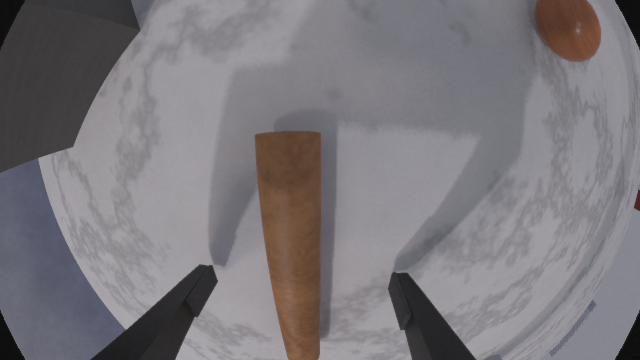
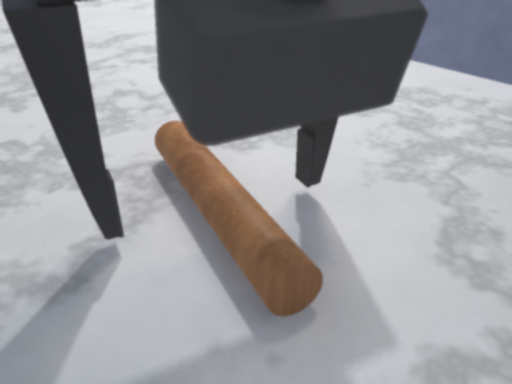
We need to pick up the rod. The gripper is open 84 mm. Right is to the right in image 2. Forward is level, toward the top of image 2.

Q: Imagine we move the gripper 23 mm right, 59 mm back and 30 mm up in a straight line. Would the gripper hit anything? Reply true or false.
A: false
